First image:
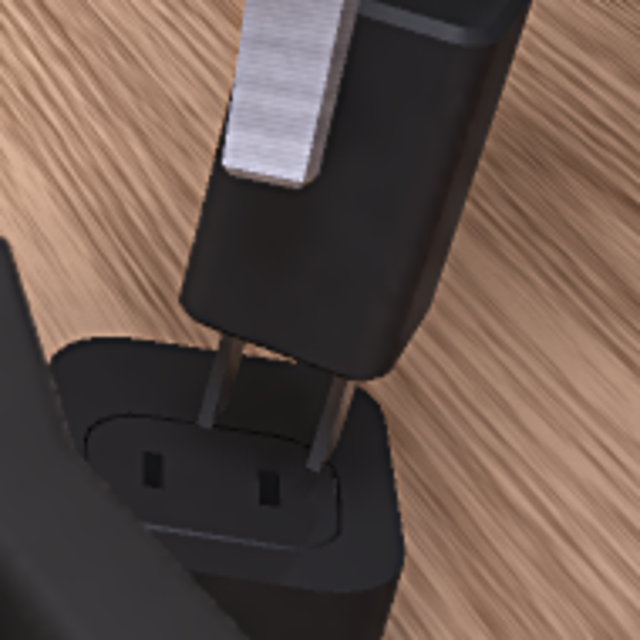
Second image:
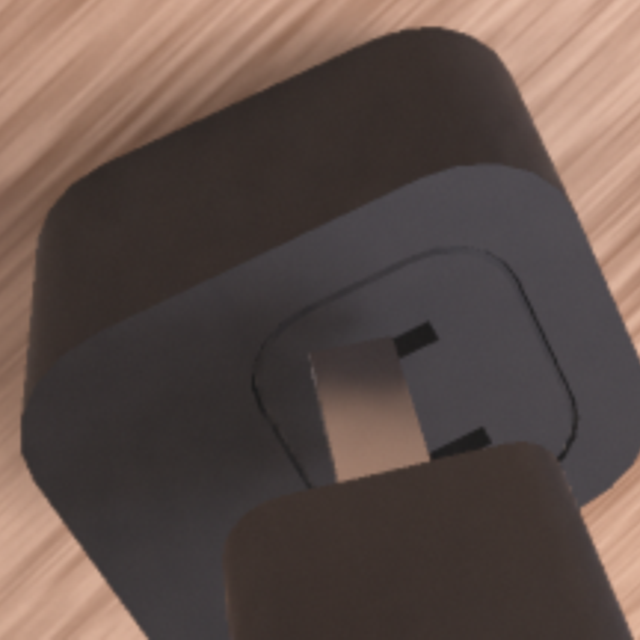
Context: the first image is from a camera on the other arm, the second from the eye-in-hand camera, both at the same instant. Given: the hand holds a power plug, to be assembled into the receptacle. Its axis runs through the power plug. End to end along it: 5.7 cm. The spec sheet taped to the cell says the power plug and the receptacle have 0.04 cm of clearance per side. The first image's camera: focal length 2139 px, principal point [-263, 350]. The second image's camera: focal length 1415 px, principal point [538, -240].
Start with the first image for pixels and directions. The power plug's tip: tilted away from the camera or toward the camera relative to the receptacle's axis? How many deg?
away, 2 degrees

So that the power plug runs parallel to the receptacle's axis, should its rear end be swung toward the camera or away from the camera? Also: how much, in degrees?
away, 2 degrees

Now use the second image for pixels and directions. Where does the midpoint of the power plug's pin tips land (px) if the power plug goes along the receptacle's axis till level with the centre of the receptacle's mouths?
[347, 383]

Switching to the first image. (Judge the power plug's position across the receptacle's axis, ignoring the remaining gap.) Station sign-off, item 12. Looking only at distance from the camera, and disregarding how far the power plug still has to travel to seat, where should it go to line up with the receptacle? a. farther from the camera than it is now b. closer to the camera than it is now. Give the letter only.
b

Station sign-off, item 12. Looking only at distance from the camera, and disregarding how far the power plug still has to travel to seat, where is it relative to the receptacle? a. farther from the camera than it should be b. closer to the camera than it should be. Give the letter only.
a

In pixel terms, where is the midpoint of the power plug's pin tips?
[265, 437]

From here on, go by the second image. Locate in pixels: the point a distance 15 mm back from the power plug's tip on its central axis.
[392, 570]

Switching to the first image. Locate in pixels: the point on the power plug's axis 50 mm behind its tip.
[385, 30]

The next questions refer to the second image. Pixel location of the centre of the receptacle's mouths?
[422, 403]

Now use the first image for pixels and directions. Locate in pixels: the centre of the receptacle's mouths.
[211, 479]

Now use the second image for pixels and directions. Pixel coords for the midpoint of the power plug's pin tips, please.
[354, 416]

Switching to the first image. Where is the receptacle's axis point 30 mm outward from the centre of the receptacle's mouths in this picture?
[264, 241]

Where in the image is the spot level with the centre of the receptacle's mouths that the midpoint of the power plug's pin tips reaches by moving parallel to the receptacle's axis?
[259, 464]

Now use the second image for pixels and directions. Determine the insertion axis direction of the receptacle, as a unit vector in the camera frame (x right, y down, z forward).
[-0.26, -0.33, 0.91]

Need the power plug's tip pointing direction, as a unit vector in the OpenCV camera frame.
[-0.29, -0.28, 0.91]

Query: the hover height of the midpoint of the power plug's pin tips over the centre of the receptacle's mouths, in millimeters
3.6 mm

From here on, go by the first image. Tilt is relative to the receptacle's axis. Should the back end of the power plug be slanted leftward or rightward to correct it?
It should be slanted leftward.

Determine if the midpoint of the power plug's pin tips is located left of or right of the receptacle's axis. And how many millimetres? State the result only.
right, 4.7 mm

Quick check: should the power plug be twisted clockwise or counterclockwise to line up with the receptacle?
counterclockwise

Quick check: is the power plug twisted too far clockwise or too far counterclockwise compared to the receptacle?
clockwise

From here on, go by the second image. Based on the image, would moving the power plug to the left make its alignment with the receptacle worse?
Yes
